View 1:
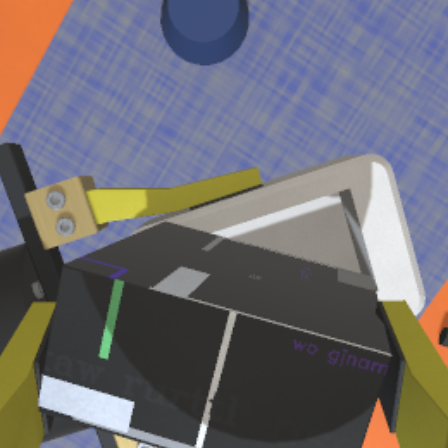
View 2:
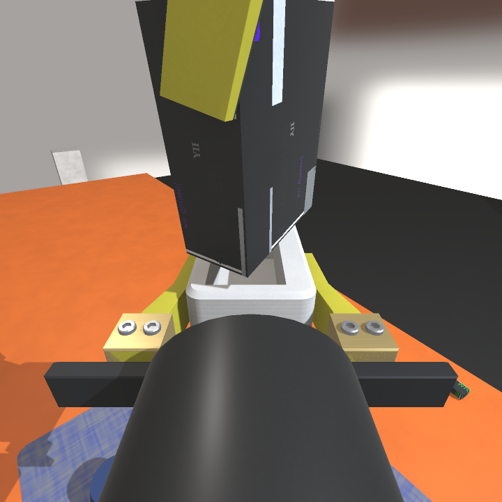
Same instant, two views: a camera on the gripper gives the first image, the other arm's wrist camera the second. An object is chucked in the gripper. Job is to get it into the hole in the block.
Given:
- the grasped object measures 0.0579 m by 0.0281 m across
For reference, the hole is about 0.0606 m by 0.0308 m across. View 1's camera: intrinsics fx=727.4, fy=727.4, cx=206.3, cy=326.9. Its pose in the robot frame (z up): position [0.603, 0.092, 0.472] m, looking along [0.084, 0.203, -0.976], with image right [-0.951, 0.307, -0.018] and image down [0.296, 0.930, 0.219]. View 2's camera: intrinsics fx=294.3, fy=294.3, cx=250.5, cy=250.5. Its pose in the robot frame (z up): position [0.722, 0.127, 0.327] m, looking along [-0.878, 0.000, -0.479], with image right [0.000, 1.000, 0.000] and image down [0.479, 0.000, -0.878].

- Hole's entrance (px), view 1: (263, 272)
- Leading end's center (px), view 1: (254, 297)
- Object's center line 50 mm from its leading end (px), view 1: (226, 344)
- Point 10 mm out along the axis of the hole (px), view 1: (265, 277)
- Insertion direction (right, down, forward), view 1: [0.02, -0.22, 0.98]
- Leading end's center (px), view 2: (255, 227)
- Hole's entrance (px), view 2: (246, 247)
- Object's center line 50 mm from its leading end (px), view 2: (252, 101)
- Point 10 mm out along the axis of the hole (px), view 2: (246, 227)
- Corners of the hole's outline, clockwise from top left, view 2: (219, 221), (274, 221), (286, 284), (205, 284)
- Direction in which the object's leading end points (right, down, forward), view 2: [0.03, 0.79, 0.61]
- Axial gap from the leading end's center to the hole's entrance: 11.9 mm
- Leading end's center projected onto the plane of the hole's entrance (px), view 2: (255, 251)
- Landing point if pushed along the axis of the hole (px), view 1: (252, 290)
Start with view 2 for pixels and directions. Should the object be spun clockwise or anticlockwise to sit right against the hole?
anticlockwise
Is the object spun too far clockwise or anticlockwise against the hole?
clockwise
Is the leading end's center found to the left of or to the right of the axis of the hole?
Right
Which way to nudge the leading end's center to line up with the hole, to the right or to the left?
Left
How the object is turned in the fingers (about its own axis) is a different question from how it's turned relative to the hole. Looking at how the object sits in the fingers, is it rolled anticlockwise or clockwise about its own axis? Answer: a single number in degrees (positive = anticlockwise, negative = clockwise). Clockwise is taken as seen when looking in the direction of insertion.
-14
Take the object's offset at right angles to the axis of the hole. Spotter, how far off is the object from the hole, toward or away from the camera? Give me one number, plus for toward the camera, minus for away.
+4.4 mm
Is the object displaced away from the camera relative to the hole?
No
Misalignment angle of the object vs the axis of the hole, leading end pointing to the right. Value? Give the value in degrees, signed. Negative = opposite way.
2
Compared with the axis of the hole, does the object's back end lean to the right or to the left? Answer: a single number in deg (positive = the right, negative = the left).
-2
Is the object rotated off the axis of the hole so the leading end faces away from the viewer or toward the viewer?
Away
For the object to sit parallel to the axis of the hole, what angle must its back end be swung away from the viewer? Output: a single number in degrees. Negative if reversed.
9
